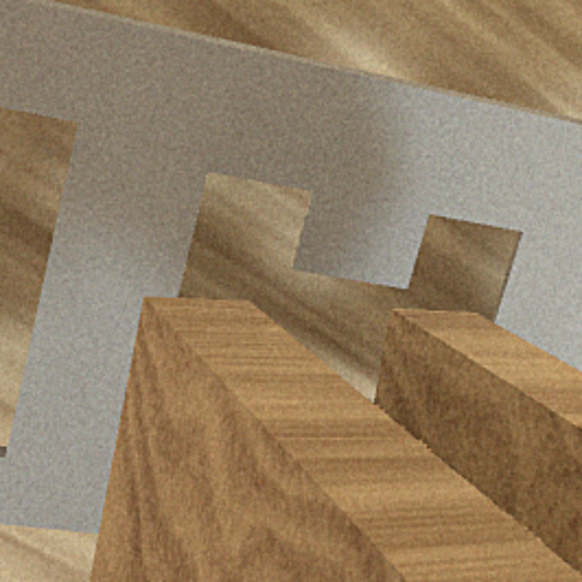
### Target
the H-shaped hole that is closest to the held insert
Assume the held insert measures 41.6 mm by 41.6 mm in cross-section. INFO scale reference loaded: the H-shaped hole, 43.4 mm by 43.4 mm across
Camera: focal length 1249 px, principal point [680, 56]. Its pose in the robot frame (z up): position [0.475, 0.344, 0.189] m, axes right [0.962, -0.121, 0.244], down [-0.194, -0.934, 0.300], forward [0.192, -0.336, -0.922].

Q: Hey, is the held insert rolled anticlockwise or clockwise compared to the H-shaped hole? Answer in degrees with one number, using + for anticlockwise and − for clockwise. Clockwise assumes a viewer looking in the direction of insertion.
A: +1
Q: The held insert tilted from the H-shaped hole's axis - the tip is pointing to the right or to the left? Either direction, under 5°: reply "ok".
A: Left
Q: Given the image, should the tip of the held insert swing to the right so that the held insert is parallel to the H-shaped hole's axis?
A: Yes
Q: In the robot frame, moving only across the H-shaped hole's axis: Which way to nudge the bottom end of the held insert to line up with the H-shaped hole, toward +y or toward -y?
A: +y
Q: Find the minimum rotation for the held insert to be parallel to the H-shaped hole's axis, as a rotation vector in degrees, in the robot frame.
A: [8, -22, 0]
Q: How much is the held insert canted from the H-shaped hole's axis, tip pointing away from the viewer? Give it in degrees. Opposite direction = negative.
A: +14
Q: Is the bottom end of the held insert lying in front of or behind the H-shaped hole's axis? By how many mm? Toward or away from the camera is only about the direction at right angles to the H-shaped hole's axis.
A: Behind, 3.1 mm
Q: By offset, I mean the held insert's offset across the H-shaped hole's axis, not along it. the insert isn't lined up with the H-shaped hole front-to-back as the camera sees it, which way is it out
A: back, away from the camera
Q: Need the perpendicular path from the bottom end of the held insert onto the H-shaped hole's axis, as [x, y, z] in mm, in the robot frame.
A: [5.5, 1.8, 0.0]
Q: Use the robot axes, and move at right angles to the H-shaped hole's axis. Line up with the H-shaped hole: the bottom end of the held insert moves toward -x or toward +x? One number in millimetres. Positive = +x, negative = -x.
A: +5.5
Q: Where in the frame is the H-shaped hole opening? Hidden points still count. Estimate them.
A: [333, 340]
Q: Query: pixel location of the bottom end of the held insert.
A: [288, 471]
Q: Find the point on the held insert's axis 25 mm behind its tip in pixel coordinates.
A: [361, 553]
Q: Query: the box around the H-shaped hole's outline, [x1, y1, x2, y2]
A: [142, 178, 519, 485]
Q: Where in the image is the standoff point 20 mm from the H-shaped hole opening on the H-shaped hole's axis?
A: [331, 420]
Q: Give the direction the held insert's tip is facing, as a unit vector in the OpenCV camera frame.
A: [-0.57, -0.07, 0.82]
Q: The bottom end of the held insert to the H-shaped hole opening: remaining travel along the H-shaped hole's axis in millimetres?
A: 25.9 mm
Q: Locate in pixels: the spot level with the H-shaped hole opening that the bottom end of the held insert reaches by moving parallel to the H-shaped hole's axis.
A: [296, 360]
